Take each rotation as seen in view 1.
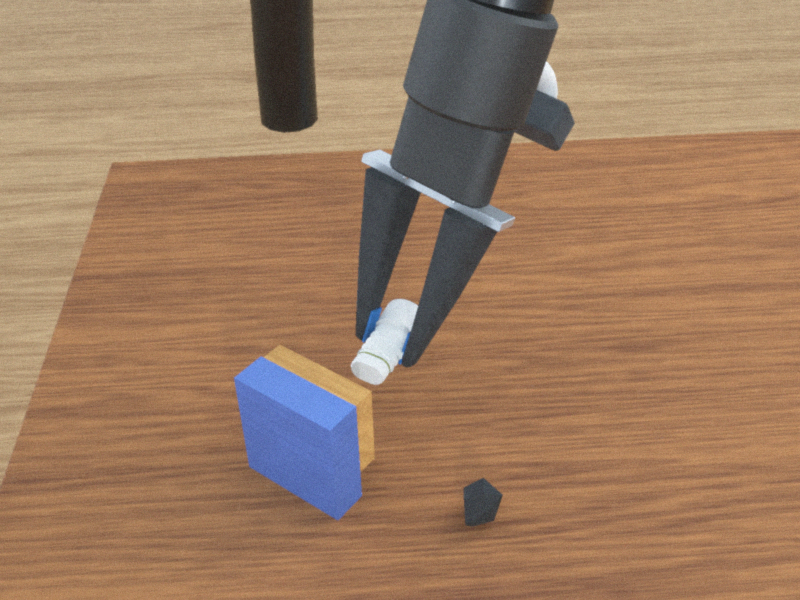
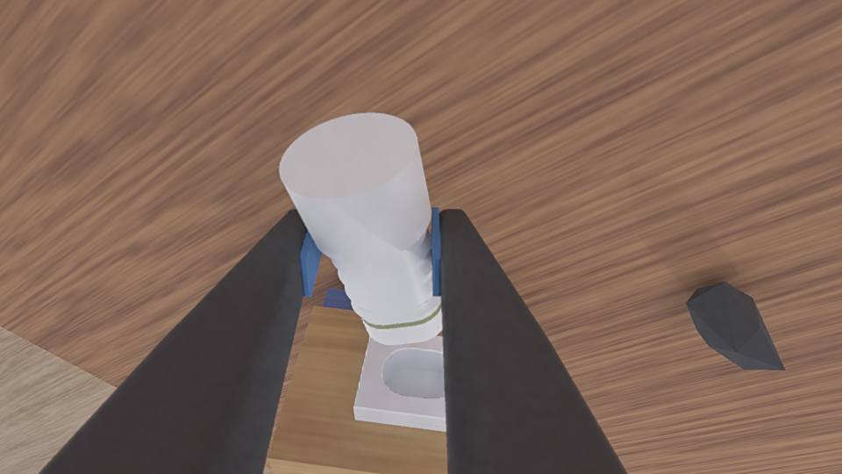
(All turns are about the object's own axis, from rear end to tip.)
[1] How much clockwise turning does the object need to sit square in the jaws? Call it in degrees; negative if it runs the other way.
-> 0
